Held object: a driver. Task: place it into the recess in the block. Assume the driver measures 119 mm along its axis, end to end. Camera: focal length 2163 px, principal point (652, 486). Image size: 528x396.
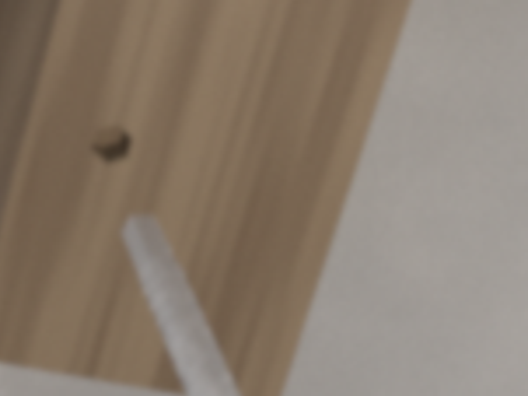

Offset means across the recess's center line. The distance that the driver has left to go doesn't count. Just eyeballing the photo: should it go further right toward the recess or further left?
It should go further right.
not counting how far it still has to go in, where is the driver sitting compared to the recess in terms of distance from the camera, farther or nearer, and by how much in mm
farther, 0.8 mm
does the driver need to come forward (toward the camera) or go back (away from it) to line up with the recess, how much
forward, 0.8 mm
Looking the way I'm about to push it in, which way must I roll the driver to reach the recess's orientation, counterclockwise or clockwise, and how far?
Counterclockwise, 16°.
